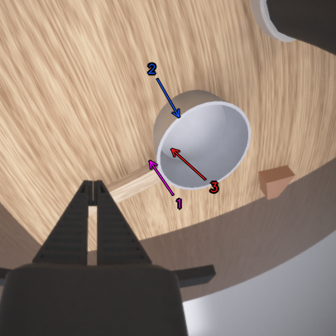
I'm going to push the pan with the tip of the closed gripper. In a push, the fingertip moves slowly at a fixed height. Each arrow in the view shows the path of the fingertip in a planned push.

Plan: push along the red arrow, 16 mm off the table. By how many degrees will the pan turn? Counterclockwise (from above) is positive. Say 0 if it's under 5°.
-37
